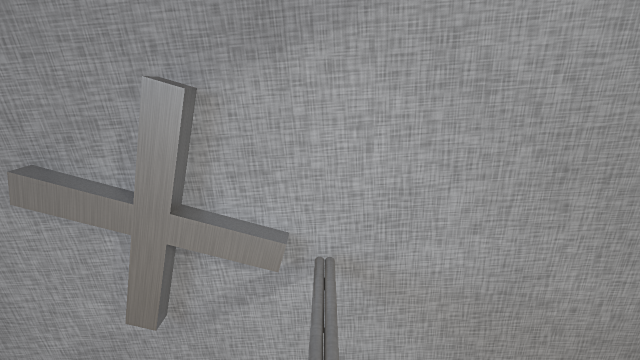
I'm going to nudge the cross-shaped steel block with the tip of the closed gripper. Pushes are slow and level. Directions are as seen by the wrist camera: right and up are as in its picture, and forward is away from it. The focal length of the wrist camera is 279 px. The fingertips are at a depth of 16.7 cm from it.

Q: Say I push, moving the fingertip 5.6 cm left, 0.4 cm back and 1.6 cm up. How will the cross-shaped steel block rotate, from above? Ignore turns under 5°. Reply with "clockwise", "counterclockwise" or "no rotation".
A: no rotation

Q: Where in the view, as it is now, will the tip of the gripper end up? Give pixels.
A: (229, 239)
